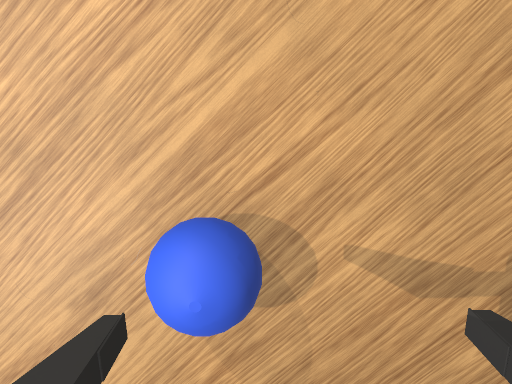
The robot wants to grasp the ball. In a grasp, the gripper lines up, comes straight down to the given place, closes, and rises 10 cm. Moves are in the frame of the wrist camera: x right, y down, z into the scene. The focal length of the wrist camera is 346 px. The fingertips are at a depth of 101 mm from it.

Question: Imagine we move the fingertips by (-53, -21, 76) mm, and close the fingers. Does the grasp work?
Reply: No.

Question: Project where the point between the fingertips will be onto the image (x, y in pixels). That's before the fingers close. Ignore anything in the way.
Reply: (175, 224)

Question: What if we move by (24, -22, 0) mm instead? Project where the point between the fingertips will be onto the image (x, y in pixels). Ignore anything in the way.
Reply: (377, 248)

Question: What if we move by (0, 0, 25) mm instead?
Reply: (287, 296)
